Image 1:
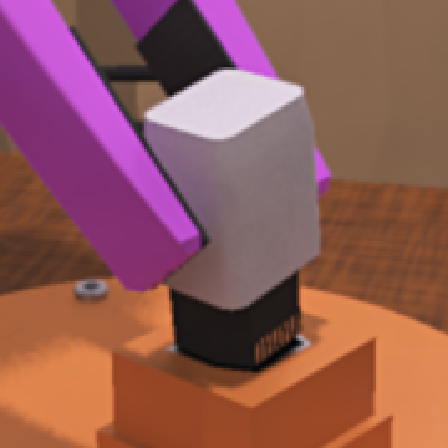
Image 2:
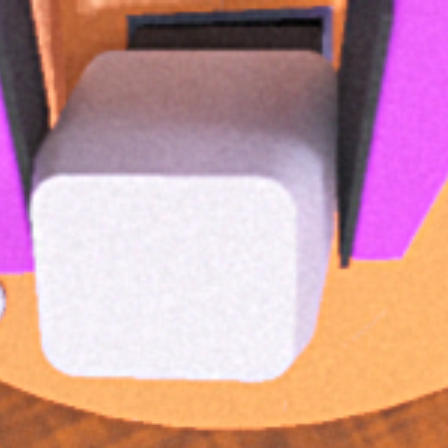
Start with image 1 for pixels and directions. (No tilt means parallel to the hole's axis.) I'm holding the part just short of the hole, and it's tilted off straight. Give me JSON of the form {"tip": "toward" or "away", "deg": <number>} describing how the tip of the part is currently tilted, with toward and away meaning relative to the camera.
{"tip": "away", "deg": 8}
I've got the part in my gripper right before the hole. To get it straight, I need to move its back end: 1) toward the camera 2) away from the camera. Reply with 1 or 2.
2
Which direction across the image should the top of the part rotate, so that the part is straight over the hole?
Right
